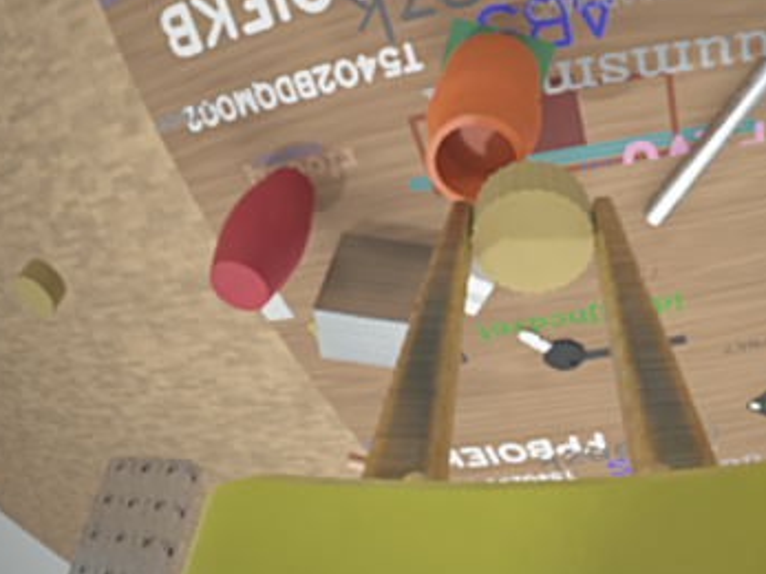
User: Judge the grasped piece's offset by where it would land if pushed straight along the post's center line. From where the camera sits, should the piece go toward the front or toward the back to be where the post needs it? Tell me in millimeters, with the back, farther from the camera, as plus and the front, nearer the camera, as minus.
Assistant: -14.3 mm
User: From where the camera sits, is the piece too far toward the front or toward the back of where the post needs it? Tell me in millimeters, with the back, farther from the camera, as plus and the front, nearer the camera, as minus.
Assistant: +14.3 mm
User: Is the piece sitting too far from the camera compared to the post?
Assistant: Yes
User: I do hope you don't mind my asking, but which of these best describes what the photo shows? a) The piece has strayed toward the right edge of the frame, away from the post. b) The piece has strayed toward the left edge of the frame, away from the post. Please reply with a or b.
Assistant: a
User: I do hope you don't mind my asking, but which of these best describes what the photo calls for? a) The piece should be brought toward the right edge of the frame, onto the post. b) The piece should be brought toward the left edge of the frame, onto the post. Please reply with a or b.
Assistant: b
